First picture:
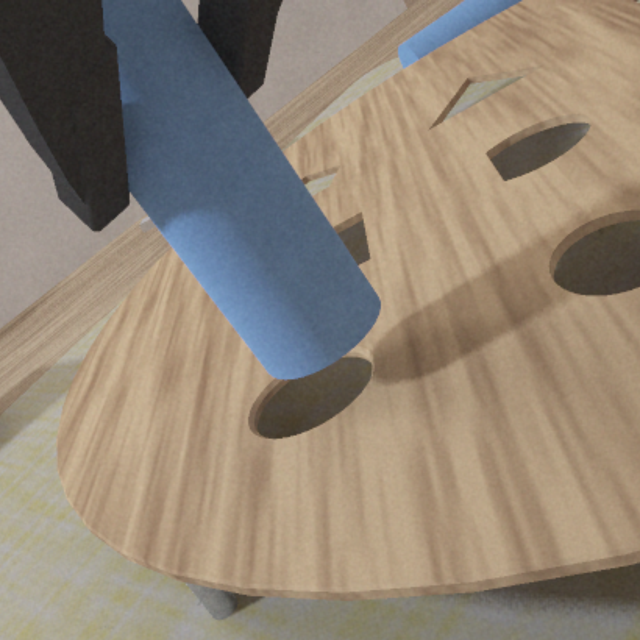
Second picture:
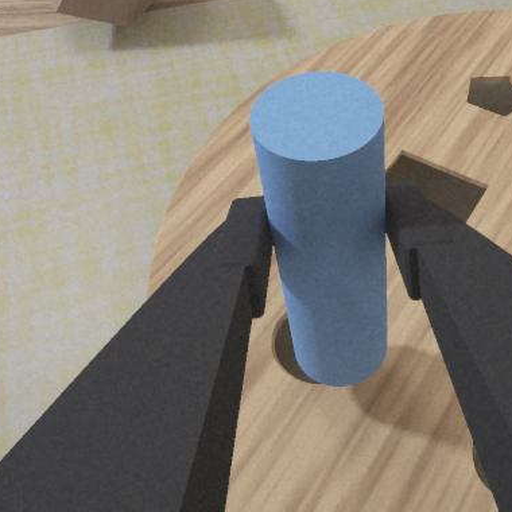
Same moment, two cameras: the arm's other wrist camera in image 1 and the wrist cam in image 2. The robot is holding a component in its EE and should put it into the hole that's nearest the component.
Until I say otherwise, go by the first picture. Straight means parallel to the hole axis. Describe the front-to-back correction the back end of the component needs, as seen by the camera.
Leaning away from the camera

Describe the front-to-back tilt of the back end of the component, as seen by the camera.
Leaning toward the camera

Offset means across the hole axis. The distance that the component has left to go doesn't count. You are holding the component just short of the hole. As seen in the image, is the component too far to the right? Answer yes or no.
Yes

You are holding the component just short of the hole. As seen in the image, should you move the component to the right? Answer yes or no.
No

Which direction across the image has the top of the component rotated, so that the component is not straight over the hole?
Left

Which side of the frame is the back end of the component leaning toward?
Left

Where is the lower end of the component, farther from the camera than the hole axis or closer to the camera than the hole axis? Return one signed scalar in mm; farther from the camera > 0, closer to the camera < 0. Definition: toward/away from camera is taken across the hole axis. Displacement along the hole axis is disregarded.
-5.3
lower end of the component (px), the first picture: [321, 333]
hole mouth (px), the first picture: [309, 390]
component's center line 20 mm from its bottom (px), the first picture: [245, 226]
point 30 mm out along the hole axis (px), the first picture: [208, 234]
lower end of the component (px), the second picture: [341, 343]
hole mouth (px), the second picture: [321, 340]
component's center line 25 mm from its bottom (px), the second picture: [333, 271]
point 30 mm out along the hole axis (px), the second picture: [319, 256]
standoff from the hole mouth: 9.7 mm
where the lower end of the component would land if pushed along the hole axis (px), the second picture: [340, 367]
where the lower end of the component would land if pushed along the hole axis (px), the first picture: [352, 383]
